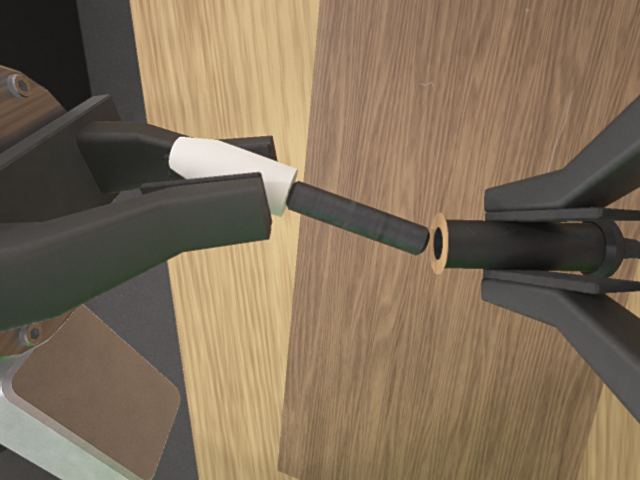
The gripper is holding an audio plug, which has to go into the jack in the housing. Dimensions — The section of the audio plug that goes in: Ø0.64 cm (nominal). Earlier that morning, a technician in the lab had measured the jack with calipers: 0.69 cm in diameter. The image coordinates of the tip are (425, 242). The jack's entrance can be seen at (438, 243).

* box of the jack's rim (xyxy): [433, 227, 443, 260]
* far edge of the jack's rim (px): (433, 243)
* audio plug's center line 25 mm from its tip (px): (312, 201)
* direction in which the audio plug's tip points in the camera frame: [0.94, 0.34, 0.02]
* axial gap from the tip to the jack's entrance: 3 mm
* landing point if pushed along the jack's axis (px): (437, 243)
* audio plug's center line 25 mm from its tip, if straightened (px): (305, 239)
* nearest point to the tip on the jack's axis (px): (425, 243)

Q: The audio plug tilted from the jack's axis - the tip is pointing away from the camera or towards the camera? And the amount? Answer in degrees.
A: 1.2° away

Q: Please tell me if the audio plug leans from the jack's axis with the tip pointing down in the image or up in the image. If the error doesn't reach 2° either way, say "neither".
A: down

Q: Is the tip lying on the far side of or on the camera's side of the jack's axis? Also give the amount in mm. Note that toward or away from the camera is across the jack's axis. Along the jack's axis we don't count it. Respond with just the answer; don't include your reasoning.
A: 0 mm
